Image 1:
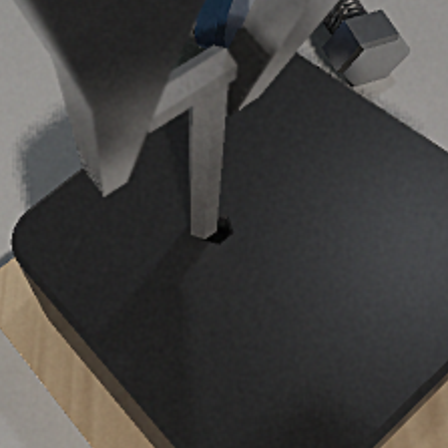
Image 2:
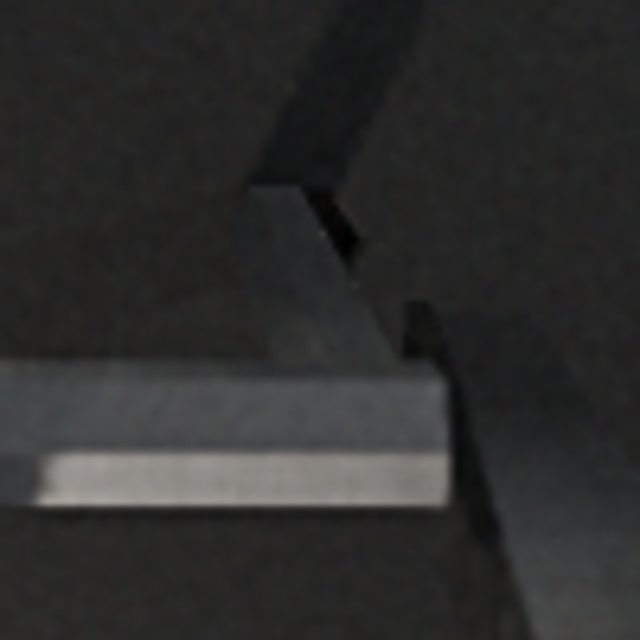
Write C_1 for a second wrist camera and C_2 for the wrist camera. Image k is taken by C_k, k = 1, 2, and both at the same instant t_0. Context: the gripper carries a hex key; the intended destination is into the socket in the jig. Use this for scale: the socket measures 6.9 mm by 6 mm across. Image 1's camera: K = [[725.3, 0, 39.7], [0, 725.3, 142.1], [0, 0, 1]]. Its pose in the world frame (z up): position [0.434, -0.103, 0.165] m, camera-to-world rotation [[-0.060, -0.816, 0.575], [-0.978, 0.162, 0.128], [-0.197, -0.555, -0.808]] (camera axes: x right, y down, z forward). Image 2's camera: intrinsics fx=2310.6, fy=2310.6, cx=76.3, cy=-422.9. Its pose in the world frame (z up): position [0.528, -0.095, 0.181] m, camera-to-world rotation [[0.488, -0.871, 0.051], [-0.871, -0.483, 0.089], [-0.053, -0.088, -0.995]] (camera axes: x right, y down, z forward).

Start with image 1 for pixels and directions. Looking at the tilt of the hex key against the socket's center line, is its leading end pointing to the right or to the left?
left
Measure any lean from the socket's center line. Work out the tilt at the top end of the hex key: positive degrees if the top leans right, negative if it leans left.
+2°
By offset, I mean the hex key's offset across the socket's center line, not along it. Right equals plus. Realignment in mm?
3 mm
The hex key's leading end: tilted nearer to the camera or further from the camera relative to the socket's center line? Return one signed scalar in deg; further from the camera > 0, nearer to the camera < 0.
-2
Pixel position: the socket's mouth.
(214,227)
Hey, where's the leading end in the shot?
(202,227)
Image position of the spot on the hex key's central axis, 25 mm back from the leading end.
(205,159)
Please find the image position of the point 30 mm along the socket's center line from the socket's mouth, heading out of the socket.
(213,149)
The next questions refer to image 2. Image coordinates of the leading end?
(274,226)
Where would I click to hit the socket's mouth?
(308,242)
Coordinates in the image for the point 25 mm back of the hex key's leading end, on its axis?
(313,311)
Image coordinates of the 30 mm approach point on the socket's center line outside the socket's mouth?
(334,354)
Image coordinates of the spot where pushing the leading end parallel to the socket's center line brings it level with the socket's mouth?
(274,223)
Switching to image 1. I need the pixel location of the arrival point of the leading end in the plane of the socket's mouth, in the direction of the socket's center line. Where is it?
(202,229)
